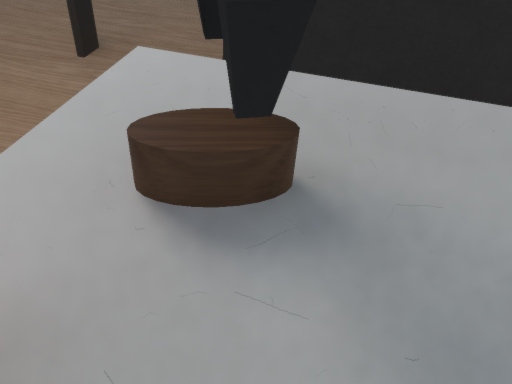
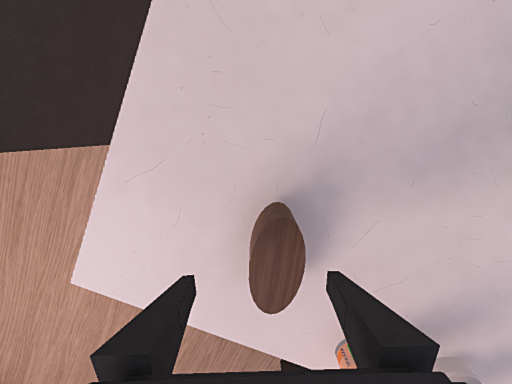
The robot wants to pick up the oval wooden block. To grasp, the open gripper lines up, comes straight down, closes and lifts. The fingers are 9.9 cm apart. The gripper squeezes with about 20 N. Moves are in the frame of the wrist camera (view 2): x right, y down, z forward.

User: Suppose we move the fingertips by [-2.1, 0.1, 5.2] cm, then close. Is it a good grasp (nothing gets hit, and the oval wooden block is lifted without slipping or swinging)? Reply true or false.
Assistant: false
